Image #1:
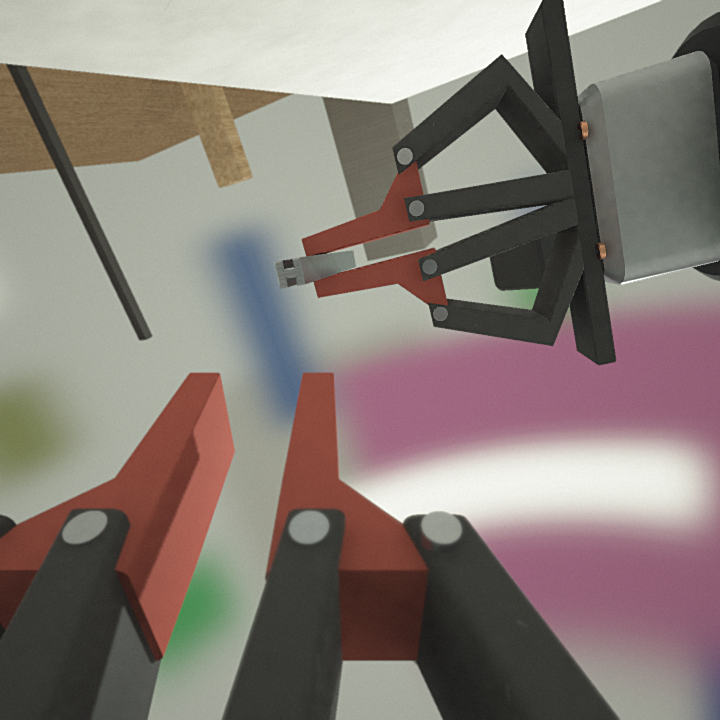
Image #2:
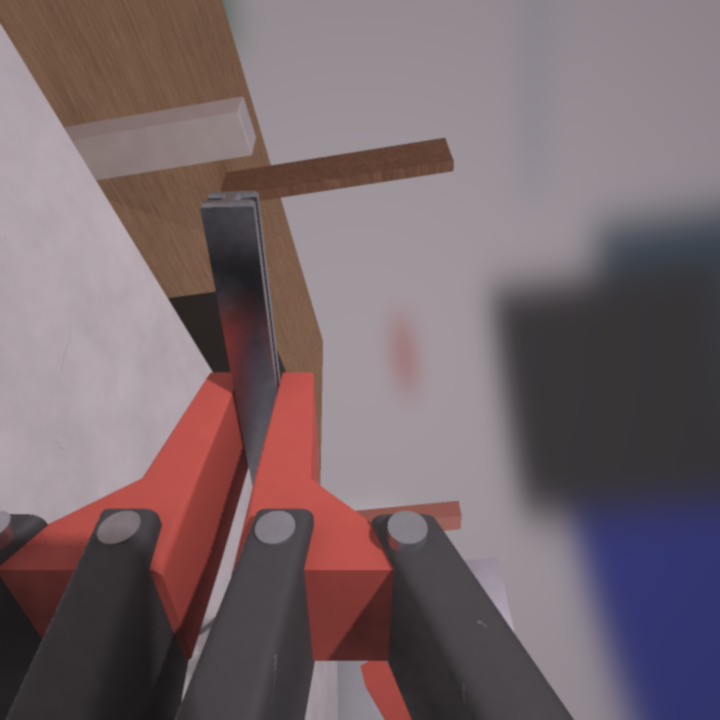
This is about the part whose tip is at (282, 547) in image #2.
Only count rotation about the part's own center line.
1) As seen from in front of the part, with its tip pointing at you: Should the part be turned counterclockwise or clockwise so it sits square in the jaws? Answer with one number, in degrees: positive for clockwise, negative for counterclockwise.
-5
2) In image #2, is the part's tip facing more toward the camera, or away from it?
Away
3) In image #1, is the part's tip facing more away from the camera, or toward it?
Toward
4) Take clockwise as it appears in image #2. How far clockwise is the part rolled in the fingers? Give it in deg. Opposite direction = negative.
-5
